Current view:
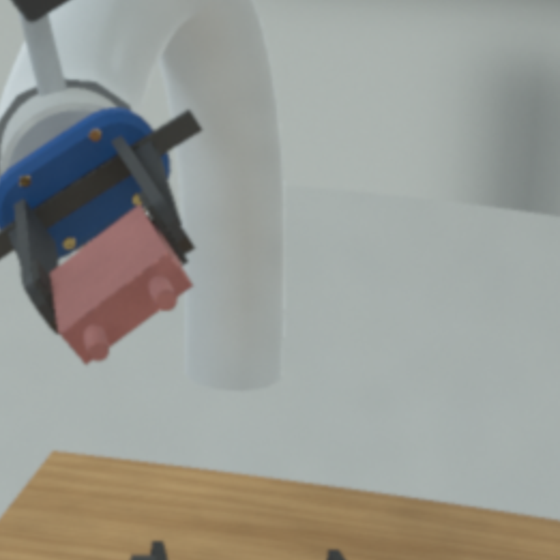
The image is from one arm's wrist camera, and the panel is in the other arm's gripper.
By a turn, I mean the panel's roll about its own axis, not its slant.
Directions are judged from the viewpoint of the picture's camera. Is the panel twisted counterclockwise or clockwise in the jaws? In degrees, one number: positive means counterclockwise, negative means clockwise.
+5

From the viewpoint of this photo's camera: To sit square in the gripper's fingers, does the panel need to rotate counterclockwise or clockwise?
clockwise
